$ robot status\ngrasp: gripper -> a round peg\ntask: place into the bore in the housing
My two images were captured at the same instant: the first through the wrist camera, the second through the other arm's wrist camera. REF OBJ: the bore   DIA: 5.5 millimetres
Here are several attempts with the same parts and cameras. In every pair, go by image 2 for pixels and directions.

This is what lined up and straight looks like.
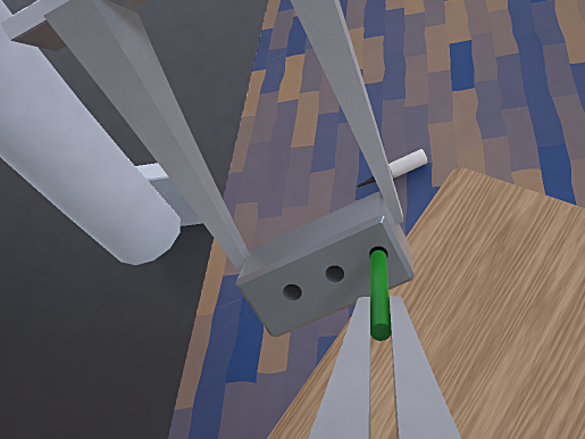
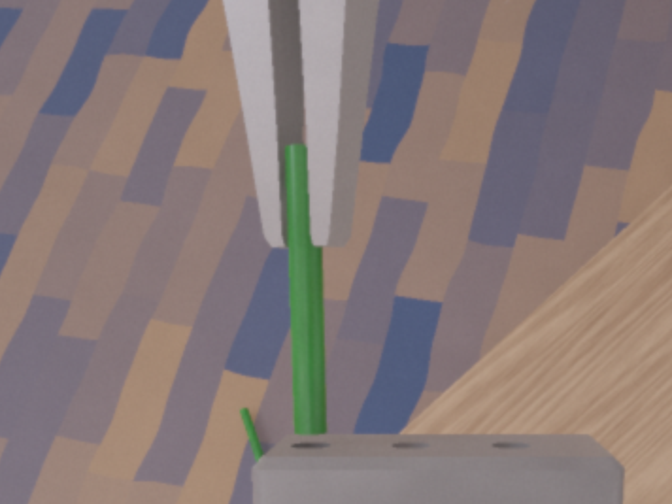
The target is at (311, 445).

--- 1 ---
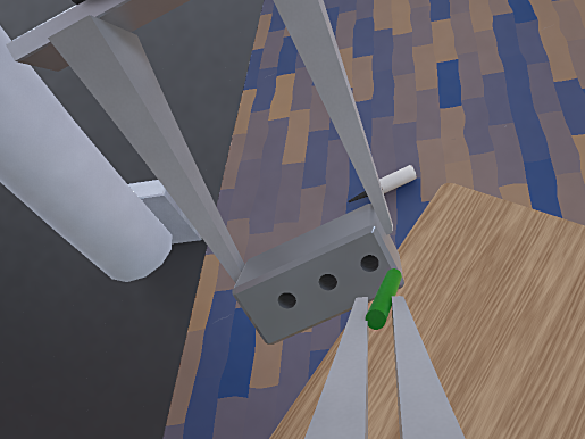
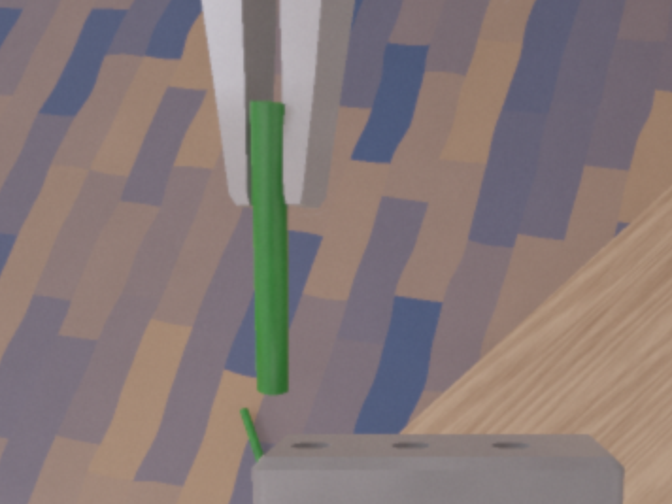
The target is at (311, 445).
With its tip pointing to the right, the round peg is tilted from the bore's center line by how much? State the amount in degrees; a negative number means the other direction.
-1.4
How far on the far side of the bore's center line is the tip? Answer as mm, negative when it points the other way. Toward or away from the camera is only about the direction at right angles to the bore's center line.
+4.6
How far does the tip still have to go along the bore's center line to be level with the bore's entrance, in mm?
7.5 mm

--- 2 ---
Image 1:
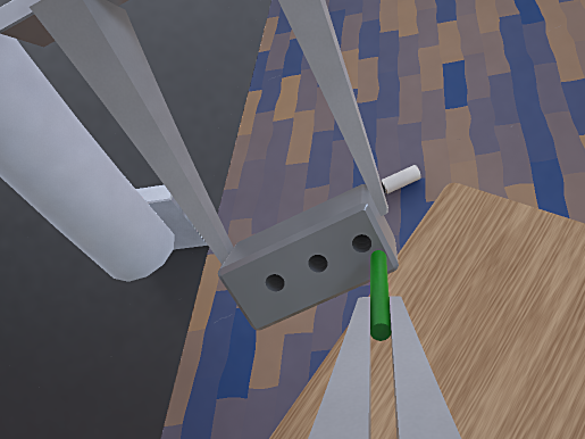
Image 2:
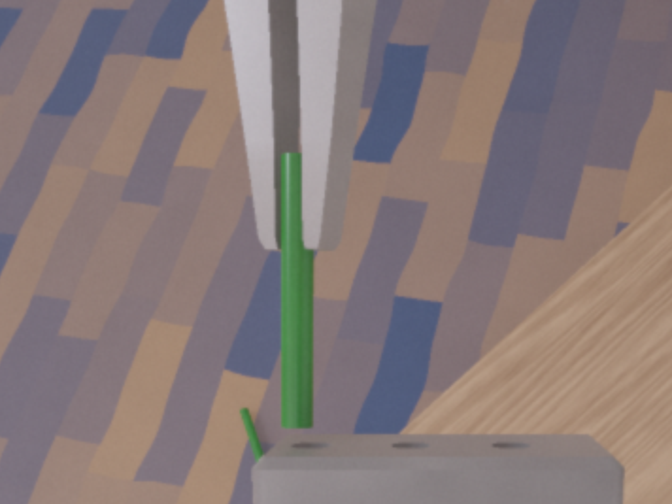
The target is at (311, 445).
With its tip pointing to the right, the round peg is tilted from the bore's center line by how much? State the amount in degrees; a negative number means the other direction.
-1.8
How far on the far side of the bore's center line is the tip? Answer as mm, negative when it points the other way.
+5.6
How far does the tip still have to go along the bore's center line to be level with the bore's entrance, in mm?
1.9 mm
